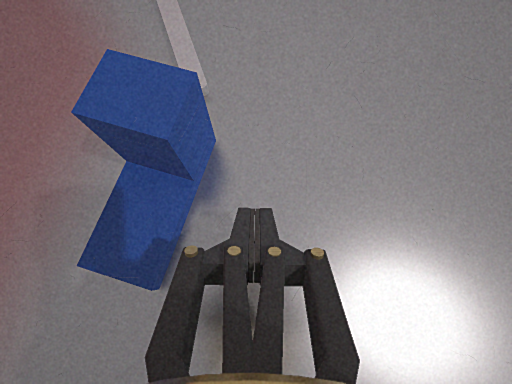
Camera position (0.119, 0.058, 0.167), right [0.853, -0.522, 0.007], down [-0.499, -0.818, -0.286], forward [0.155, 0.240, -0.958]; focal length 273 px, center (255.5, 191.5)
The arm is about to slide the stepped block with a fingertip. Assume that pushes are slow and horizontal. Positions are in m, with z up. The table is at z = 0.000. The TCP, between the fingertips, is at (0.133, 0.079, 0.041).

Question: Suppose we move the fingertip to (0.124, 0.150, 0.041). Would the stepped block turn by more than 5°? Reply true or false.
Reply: true
